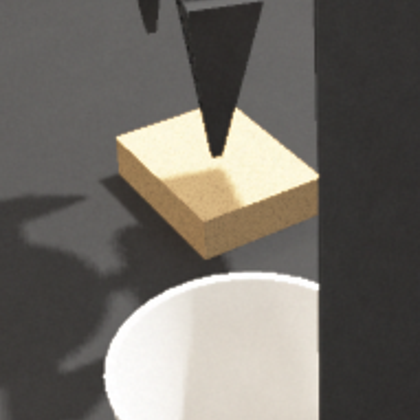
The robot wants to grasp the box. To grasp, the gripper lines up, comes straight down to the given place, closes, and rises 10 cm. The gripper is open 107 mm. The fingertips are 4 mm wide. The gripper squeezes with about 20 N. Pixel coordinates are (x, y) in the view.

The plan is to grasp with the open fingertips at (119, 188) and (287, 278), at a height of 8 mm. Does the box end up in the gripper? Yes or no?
No
